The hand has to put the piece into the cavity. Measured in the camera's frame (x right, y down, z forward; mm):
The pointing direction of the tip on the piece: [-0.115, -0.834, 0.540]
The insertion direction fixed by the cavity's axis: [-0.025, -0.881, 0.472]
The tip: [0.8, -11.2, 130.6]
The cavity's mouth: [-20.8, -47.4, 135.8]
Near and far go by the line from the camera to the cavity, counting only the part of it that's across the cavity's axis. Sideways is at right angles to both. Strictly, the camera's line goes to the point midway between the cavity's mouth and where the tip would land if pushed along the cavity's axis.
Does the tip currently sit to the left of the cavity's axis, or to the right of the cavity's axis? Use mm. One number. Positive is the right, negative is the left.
+21.6

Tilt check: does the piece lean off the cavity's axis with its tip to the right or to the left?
Left

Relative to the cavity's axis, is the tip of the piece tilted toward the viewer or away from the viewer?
Away

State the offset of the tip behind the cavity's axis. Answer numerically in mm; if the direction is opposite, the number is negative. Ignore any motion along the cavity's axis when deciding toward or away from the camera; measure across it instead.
+10.9
